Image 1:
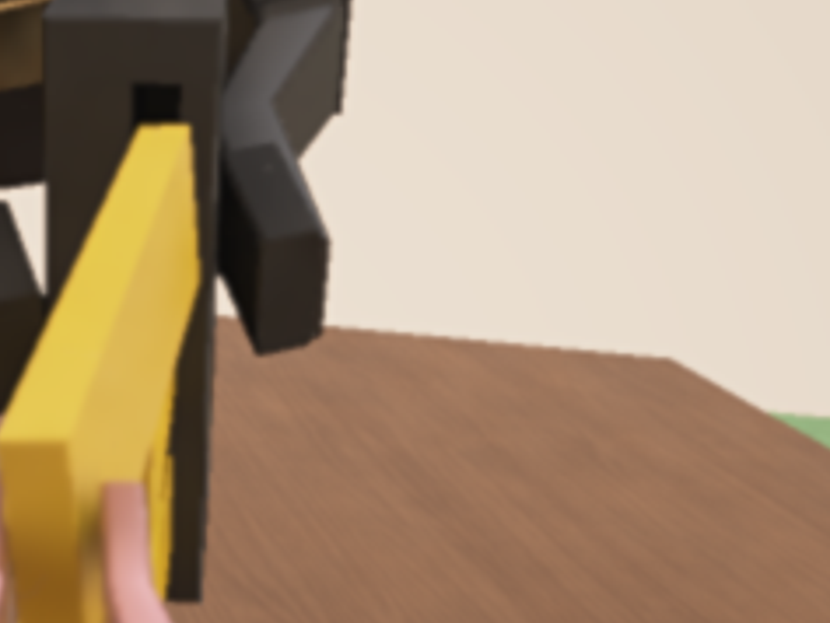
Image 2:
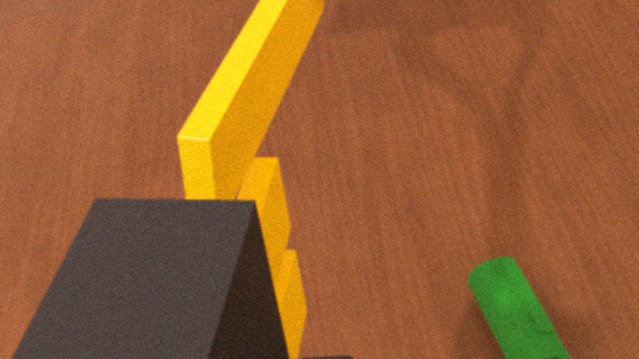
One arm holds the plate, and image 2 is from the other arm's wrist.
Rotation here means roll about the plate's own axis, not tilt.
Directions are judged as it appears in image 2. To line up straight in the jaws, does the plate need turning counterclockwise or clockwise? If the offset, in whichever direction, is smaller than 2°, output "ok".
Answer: counterclockwise
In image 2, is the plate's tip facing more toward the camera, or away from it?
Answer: toward
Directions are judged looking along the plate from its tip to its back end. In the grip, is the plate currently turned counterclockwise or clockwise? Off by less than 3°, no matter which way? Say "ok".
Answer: clockwise
